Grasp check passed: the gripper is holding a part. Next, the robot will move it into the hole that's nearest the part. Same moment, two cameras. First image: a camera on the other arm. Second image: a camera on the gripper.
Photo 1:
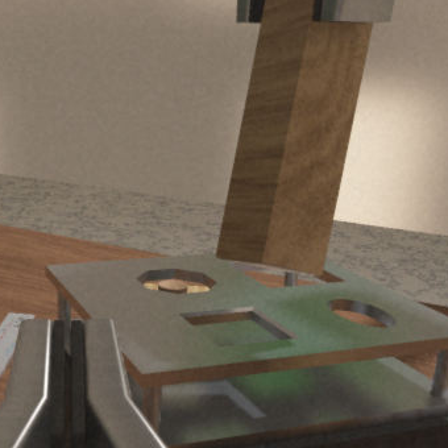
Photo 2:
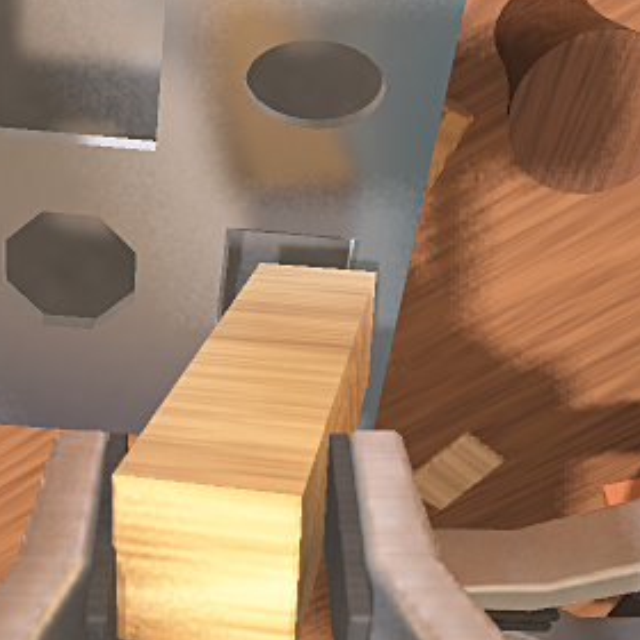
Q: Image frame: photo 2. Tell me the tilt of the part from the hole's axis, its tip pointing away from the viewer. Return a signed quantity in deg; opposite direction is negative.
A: 17

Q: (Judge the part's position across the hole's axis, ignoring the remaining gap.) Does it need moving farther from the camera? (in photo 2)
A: Yes.

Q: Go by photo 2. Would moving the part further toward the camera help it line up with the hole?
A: No

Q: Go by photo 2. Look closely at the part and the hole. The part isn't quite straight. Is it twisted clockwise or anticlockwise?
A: anticlockwise

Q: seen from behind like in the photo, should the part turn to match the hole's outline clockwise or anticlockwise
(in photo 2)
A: clockwise

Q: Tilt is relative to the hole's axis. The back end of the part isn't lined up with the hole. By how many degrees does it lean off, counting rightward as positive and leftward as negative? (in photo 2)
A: -10°

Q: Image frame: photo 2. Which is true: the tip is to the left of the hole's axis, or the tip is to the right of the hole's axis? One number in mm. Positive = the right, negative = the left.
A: 5.0

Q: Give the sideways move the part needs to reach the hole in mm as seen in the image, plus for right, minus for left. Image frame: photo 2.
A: -5.0 mm
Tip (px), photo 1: (267, 267)
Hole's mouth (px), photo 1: (237, 325)
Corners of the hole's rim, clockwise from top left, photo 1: (182, 314), (252, 307), (296, 336), (220, 345)
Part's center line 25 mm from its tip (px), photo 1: (285, 177)
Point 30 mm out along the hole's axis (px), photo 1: (247, 223)
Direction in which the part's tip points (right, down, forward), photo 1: [-0.18, 0.98, 0.05]
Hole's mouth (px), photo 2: (285, 290)
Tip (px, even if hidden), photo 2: (314, 322)
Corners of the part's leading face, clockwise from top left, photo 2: (263, 265), (372, 274), (365, 378), (259, 368)
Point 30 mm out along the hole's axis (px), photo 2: (291, 381)
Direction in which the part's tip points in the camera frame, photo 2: [0.20, -0.35, 0.92]
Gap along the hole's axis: 18.3 mm
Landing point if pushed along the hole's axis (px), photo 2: (309, 270)
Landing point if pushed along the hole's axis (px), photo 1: (260, 328)
